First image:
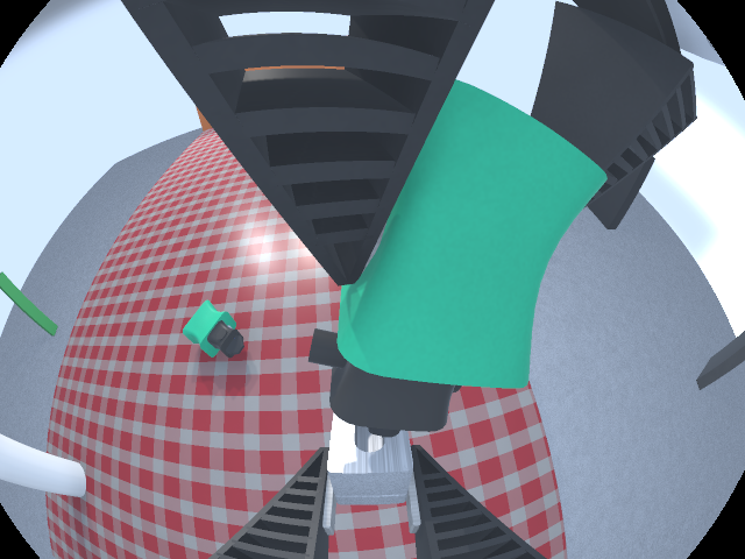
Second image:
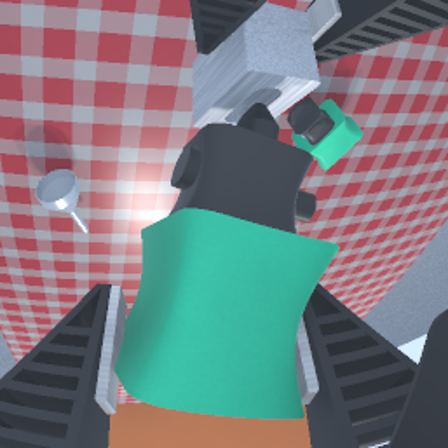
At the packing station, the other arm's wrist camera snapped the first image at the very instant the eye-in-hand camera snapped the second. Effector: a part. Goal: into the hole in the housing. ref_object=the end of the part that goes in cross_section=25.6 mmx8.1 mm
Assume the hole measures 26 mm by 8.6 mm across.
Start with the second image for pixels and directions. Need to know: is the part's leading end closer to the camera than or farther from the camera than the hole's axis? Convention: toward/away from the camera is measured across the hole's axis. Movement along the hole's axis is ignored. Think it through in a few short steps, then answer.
The second image: leading end at (254, 111), hole at (251, 107)
The first image: leading end at (373, 420), hole at (369, 418)
Let g be the gap along the axis, d the offset away from the second image's camera, and s the offset to the right in the second image
s ≈ 0.6 mm
In the second image it looks 1.2 mm out along the axis: 0.92 g + 0.39 d = 1.2
In the first image it looks 1.2 mm across the axis (right is positive): -0.5 d - 0.87 s = 1.2
Solving: g = 2.8 mm, d = -3.4 mm
So: Closer
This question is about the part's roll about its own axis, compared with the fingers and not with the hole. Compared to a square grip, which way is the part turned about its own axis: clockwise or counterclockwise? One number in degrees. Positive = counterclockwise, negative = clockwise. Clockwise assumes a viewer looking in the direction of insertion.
-20
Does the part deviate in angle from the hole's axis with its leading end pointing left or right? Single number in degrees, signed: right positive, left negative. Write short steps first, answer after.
Leading end at (254, 111)
50 mm back along its center line: (212, 292)
If it were straight, that would be at (265, 295)
The difference has a component of 51.5 px left
At about 4.23 px/mm, that's 51.5 / 4.23 = 12.2 mm
Its back end leans asin(12.2 / 50) = 14° that way, so its leading end points right
So: 14
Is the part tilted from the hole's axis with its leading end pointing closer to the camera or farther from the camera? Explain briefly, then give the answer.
If it were straight, the part would be seen about 68° from end-on
It's seen about 61° from end-on
Its back end leans 68 - 61 = 7° closer to the camera, so its leading end points farther from the camera
So: Farther
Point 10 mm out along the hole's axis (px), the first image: (368, 395)
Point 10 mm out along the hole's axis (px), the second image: (254, 139)
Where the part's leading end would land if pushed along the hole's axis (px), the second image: (253, 102)
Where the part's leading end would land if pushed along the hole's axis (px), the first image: (373, 426)
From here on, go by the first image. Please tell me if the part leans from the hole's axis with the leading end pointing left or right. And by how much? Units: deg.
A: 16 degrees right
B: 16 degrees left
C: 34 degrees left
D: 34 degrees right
B
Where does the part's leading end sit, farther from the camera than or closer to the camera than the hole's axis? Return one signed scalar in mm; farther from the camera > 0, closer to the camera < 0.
-3.3
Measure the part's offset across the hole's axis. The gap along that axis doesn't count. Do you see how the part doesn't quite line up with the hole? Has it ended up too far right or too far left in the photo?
It's ended up too far right.
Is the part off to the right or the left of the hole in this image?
The right
